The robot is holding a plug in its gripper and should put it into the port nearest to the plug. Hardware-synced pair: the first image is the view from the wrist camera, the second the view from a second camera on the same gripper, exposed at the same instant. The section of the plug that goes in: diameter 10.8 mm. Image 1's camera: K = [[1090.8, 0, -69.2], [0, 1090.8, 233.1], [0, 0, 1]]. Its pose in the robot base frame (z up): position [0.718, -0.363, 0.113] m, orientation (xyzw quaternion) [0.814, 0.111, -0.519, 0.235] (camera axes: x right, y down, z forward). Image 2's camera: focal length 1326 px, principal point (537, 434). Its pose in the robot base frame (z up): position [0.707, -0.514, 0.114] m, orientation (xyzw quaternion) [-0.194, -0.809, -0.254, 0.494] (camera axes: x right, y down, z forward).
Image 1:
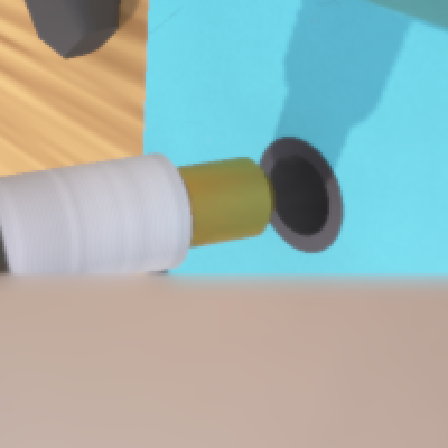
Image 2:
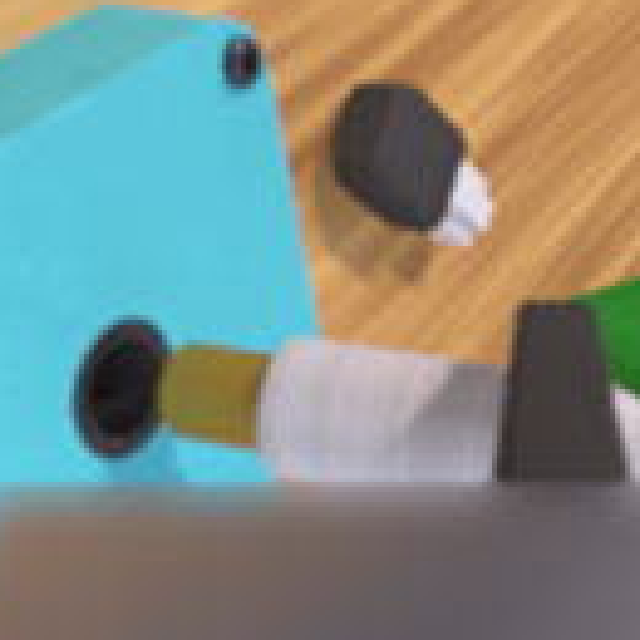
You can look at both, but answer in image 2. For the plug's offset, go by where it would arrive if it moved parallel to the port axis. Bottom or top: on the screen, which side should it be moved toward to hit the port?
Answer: bottom
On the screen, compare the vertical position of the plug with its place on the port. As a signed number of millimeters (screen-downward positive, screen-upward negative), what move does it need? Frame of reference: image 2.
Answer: +1.5 mm
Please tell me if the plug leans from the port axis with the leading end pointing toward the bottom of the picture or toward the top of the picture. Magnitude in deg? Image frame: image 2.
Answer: 5° down
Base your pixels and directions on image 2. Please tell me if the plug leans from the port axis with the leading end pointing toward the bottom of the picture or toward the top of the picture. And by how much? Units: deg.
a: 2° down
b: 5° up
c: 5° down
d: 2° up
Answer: c
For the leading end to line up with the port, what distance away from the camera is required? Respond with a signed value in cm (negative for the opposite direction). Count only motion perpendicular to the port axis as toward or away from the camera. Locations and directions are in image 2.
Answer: -0.20
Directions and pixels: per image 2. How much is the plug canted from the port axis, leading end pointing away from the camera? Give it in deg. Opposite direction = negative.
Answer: -9
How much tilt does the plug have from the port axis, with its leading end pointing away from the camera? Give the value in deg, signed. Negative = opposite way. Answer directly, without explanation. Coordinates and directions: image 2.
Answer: -9
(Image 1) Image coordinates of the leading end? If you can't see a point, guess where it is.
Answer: (259, 194)
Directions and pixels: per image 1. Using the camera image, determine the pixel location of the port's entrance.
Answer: (298, 195)
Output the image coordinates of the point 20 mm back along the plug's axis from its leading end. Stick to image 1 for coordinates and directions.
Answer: (120, 217)
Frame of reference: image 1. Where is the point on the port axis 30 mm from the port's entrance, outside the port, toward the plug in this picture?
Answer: (108, 257)
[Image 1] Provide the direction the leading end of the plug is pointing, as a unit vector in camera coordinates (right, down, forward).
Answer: [0.96, -0.16, 0.23]
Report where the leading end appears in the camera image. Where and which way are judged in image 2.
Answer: (173, 387)
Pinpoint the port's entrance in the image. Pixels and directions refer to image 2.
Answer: (125, 389)
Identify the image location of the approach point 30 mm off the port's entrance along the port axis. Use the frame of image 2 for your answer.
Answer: (358, 450)
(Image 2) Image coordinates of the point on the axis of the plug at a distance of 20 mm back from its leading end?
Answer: (342, 415)
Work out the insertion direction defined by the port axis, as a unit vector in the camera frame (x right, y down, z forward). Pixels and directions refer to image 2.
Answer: [-0.90, -0.22, 0.38]
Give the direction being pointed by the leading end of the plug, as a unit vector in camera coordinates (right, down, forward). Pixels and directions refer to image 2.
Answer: [-0.96, -0.16, 0.23]
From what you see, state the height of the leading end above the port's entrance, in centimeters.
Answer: 0.46
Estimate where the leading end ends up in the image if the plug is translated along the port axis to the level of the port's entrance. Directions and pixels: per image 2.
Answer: (140, 379)
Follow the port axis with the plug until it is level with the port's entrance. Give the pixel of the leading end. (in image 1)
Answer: (285, 186)
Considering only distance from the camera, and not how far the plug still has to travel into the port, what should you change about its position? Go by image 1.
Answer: Move it closer to the camera
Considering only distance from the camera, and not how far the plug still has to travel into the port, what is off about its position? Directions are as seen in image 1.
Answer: It is too far from the camera
